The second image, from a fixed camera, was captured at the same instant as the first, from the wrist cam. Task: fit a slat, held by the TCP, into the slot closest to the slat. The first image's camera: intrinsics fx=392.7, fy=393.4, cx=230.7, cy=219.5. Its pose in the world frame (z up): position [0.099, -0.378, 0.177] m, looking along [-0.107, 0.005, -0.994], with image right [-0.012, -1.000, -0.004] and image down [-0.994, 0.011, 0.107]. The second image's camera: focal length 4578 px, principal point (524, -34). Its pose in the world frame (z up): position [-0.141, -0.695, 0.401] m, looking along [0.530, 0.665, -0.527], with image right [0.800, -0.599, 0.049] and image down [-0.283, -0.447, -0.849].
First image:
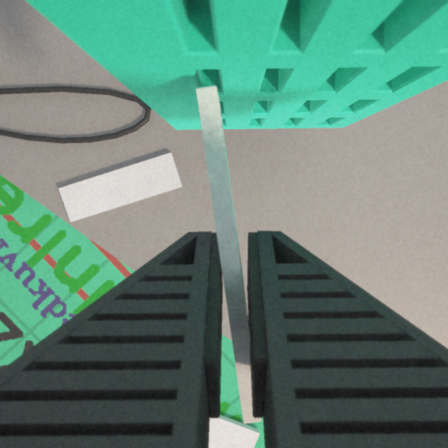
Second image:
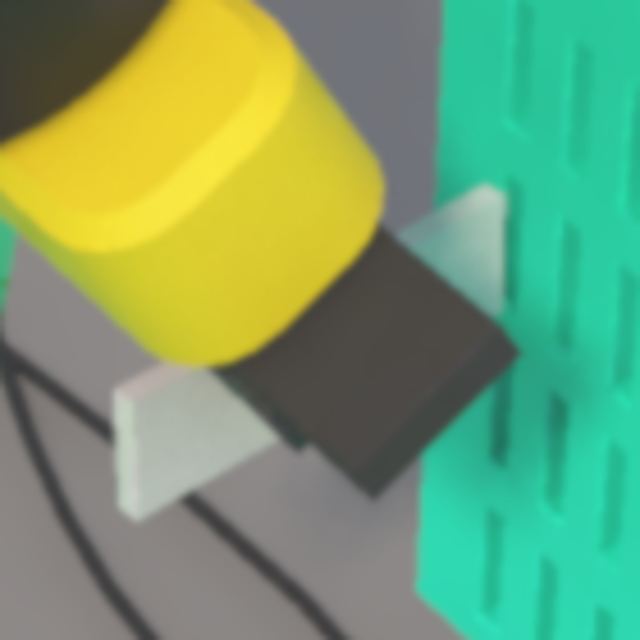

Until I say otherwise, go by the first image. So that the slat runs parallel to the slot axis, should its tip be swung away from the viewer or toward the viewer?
Away

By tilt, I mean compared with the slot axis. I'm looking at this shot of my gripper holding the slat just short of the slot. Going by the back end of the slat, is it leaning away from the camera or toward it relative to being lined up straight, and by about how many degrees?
Away from the camera, 2.3°

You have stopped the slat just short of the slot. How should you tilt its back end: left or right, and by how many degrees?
Left, 7.1°

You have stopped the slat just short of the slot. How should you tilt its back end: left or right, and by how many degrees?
Left, 7.1°
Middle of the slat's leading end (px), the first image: (209, 95)
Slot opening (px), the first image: (209, 83)
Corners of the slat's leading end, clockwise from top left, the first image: (195, 87), (216, 84), (219, 100), (203, 103)
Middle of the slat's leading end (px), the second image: (495, 246)
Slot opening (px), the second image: (508, 241)
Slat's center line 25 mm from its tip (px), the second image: (324, 343)
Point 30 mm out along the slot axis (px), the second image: (281, 331)
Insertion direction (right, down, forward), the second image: [0.80, -0.28, 0.53]
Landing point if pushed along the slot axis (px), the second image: (508, 241)
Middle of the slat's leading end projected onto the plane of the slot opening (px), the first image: (208, 84)
